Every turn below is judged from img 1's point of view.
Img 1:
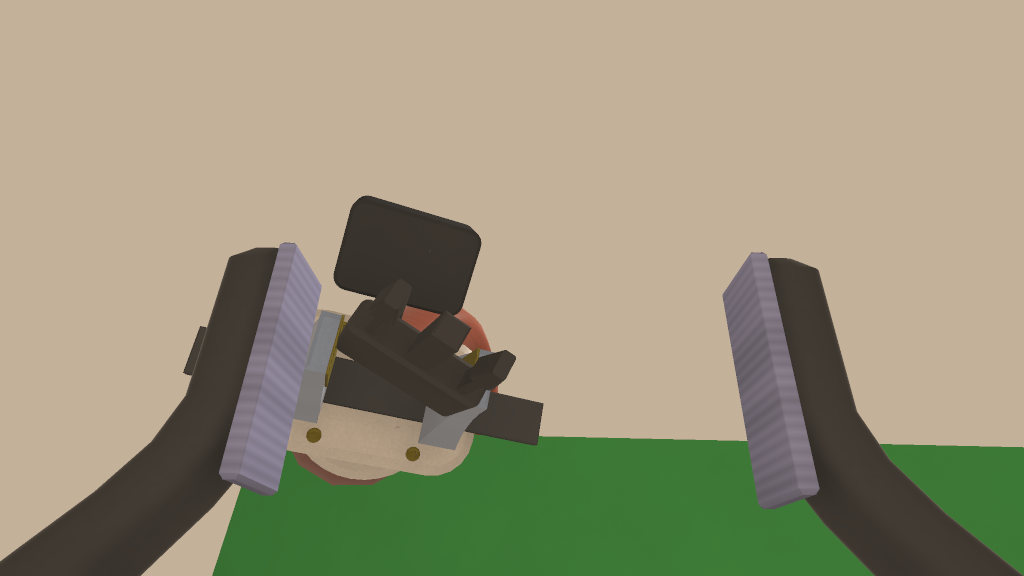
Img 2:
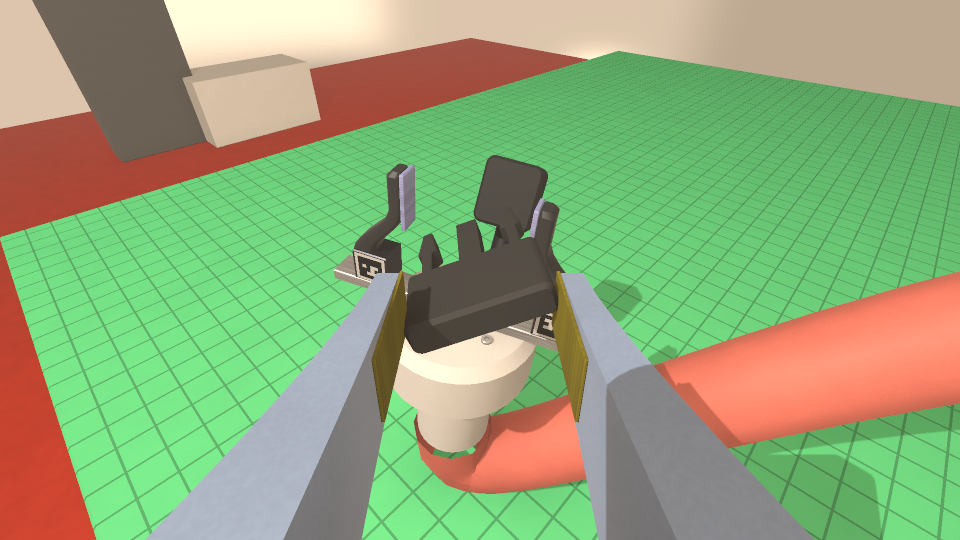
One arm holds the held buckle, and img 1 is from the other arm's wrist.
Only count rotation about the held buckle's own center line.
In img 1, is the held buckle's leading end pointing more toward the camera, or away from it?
Toward
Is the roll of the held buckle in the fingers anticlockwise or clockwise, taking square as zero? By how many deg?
Clockwise, 19°
